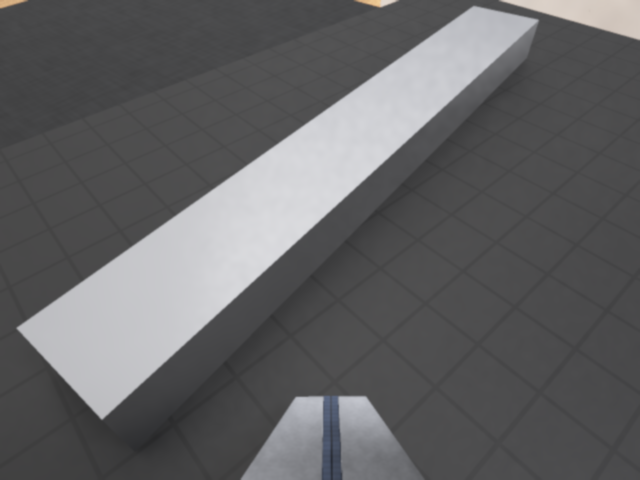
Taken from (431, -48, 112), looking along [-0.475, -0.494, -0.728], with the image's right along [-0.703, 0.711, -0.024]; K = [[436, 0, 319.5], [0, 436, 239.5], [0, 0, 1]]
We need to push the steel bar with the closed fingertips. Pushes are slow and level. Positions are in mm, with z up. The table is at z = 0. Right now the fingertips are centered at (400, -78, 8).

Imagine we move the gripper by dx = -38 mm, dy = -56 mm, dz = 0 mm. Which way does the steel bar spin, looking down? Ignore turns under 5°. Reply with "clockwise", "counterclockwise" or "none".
clockwise

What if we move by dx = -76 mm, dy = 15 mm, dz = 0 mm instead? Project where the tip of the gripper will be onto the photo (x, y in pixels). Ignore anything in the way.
(535, 263)

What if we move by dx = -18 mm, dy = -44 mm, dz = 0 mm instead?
(268, 266)
